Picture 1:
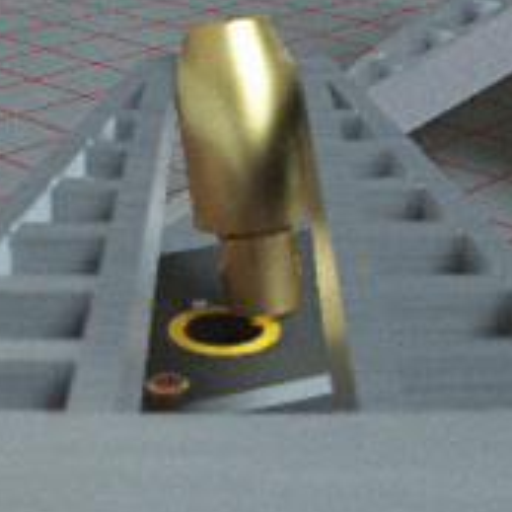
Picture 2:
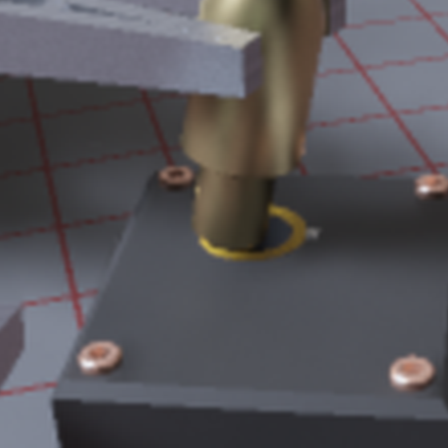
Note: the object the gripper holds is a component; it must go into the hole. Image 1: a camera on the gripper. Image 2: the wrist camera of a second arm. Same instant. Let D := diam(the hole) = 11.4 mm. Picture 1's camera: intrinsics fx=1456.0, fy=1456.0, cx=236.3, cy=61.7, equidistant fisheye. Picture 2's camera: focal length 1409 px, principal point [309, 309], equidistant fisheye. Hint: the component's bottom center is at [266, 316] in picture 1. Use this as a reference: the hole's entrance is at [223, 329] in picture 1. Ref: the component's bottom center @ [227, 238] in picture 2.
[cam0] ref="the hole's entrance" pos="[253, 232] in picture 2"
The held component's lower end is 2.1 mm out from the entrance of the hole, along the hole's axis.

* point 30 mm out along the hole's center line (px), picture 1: [223, 123]
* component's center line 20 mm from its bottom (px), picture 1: [247, 175]
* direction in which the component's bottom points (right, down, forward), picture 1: [0.13, 0.98, 0.11]
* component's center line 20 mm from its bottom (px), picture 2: [248, 109]
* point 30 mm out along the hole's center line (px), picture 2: [240, 40]
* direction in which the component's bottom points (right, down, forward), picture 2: [-0.16, 0.84, 0.52]
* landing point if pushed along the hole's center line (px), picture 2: [228, 251]
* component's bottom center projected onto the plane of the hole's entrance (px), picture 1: [266, 330]
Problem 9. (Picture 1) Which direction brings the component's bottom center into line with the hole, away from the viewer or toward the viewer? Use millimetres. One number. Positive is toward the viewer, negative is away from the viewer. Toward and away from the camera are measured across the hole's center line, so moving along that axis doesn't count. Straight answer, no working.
0
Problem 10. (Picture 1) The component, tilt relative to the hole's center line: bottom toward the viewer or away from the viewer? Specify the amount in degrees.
9° toward
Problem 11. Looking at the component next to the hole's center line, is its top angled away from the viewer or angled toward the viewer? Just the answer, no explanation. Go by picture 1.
away
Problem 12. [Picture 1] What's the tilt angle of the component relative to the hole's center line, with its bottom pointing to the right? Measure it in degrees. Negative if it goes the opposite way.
8
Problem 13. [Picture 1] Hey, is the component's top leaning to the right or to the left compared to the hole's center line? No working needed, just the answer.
left
